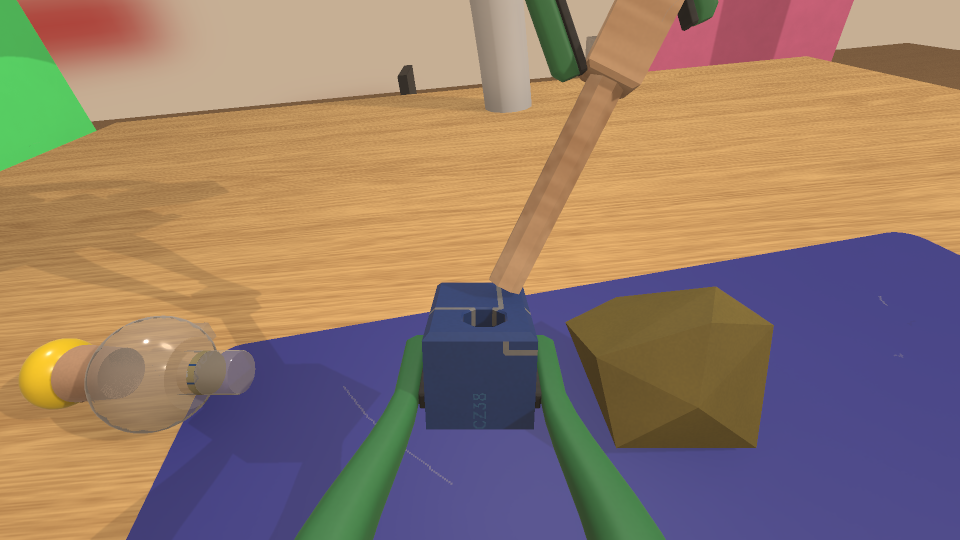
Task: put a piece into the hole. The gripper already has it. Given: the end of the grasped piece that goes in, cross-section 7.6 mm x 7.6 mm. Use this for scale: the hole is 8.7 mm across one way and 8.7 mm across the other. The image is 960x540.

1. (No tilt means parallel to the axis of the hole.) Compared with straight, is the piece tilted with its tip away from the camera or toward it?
It's tilted with its tip toward the camera.

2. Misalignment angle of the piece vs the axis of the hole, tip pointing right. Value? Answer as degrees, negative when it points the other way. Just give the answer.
-25

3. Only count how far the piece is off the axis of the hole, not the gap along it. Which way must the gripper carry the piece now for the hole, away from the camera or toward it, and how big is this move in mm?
Toward the camera, 11.9 mm.

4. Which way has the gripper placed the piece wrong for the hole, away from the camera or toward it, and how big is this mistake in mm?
Away from the camera, 11.9 mm.

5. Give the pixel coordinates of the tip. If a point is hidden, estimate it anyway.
(504, 285)

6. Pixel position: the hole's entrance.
(484, 316)

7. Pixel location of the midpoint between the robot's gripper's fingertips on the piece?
(636, 50)

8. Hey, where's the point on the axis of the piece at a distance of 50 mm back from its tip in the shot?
(608, 77)

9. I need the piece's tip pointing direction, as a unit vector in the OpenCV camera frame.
[-0.43, 0.88, 0.18]

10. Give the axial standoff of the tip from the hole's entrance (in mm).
2.4 mm

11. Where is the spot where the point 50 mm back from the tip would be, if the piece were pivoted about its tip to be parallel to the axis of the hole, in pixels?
(508, 44)

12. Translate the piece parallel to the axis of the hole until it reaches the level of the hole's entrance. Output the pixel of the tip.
(503, 295)

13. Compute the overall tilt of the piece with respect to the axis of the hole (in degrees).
26°
